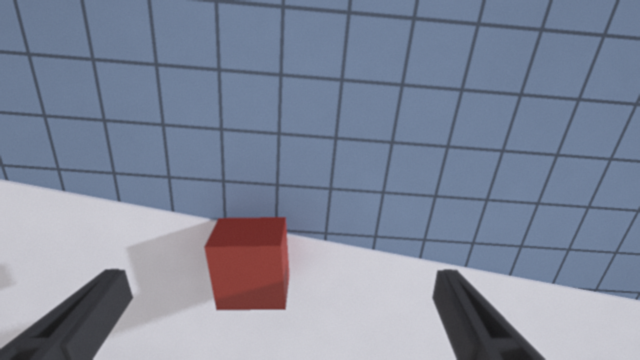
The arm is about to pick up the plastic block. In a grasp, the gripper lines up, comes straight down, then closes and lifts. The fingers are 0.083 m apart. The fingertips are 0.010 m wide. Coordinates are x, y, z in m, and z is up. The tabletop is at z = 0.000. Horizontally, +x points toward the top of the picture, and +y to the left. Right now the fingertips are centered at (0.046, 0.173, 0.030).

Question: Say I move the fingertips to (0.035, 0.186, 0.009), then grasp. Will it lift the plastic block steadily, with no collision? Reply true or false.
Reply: true

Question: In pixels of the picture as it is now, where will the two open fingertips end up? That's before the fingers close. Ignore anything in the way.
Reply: (130, 264) and (373, 265)

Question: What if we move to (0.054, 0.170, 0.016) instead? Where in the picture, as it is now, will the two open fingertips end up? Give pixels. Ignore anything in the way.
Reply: (159, 231) and (433, 231)
